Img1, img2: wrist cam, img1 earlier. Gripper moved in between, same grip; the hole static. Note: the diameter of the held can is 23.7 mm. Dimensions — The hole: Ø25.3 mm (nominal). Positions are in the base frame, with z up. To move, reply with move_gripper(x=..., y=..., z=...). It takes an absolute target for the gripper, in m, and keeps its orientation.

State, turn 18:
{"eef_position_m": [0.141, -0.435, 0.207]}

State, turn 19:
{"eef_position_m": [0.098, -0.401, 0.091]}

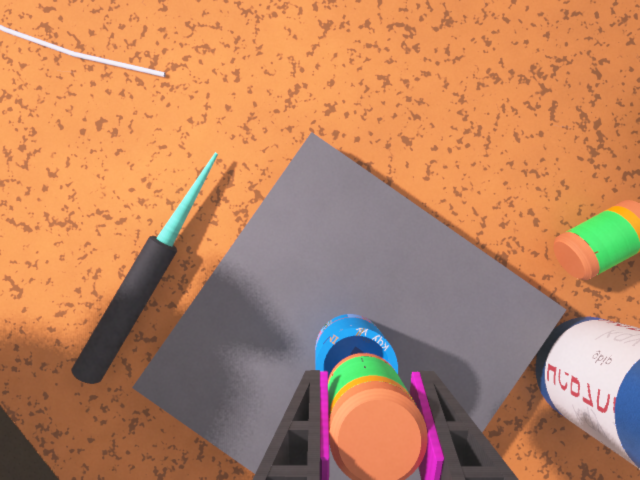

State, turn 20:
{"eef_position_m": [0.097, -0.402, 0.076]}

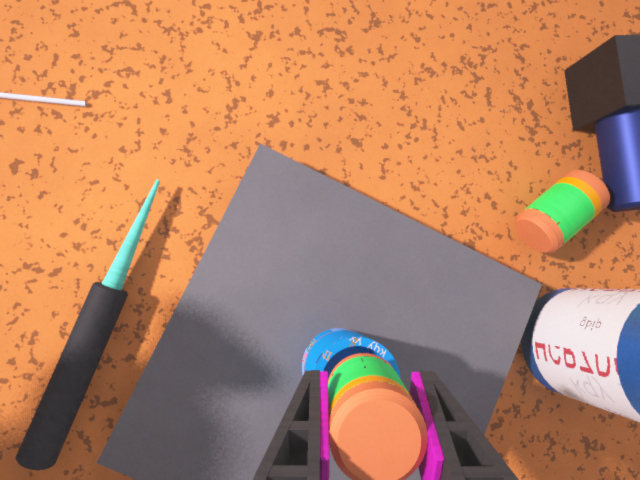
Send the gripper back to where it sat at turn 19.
move_gripper(x=0.098, y=-0.401, z=0.091)
